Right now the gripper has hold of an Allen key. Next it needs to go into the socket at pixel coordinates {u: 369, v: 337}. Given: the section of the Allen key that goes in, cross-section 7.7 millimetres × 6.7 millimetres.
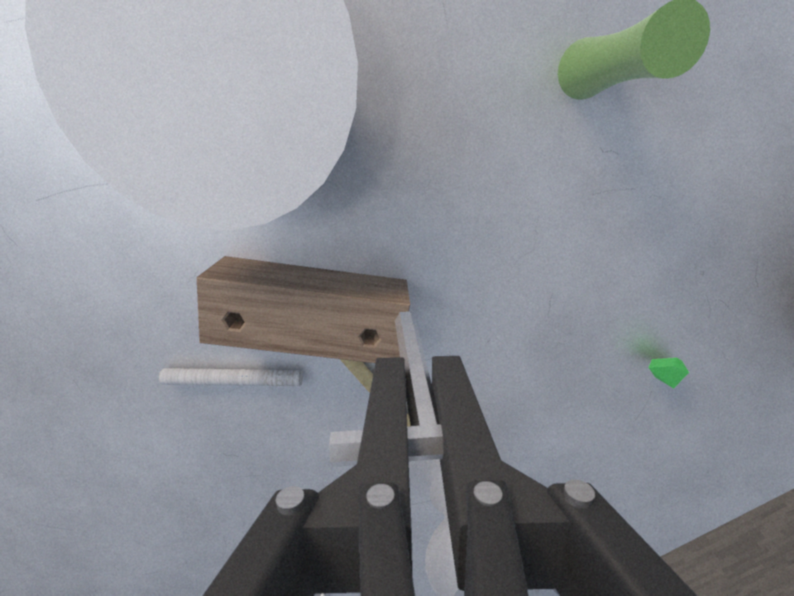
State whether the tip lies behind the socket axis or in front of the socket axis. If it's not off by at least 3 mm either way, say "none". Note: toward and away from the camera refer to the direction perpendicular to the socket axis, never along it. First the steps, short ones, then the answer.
Tip at [405, 319], socket at [369, 337]
Gap along the axis ≈ 11.9 mm
Pushed straight in, it lands at [403, 306]
Its miss has a component of 31.0 px toward the viewer
Scale that way ≈ 2.22 px/mm
Offset = 31.0 / 2.22 = 14.0 mm
Final answer: In front
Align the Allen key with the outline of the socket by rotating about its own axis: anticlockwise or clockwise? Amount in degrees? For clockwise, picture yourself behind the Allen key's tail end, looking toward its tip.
10° clockwise
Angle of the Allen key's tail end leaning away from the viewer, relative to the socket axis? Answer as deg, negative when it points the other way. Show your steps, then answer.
If it were straight, the Allen key would be seen about 25° from end-on
It's seen about 27° from end-on
Its tail end leans 27 - 25 = 2° away from the viewer, so its tip points toward the viewer
Final answer: 2
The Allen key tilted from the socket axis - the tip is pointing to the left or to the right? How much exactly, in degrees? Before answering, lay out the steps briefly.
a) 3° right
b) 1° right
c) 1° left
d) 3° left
Tip at [405, 319]
50 mm back along its center line: [421, 404]
If it were straight, that would be at [413, 400]
The difference has a component of 8.6 px to the right
At about 3.84 px/mm, that's 8.6 / 3.84 = 2.2 mm
Its tail end leans asin(2.2 / 50) = 3° that way, so its tip points to the left
Final answer: d
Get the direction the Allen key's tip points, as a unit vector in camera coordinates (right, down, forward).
[-0.06, -0.41, 0.91]
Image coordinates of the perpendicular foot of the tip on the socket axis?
[368, 352]
